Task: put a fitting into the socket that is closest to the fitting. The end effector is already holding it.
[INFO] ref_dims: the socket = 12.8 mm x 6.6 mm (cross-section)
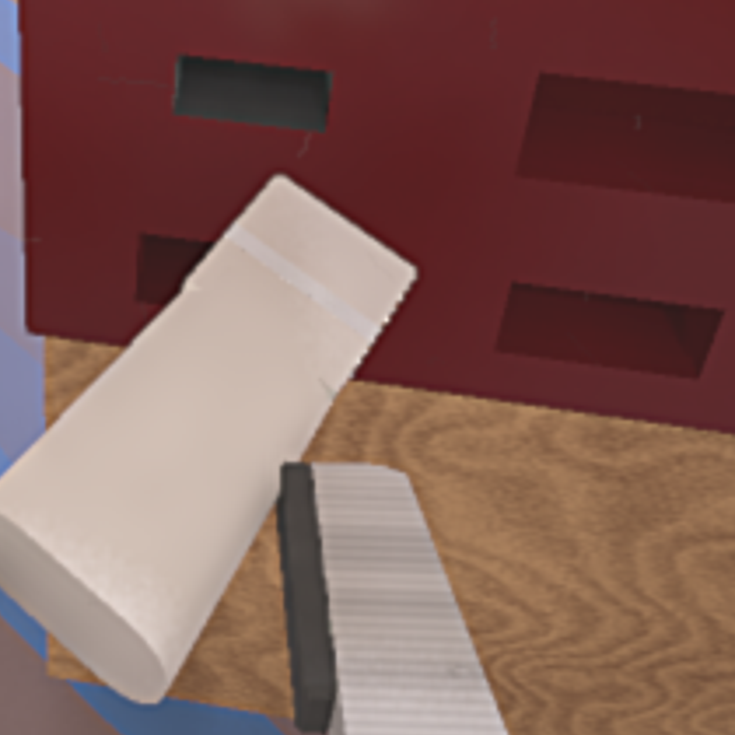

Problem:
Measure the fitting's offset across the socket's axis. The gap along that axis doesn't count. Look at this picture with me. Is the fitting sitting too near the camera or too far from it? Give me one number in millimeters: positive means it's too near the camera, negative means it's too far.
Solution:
-2.6 mm
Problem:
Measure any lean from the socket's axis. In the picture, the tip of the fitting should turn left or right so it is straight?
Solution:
left
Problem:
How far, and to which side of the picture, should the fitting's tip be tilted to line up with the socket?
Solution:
26° to the left
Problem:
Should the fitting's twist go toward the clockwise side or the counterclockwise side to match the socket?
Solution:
counterclockwise
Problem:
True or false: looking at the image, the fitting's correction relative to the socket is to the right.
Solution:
False
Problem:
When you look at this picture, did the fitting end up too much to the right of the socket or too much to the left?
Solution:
right
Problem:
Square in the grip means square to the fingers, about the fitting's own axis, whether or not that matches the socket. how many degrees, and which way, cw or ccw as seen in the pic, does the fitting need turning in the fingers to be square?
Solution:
13° ccw
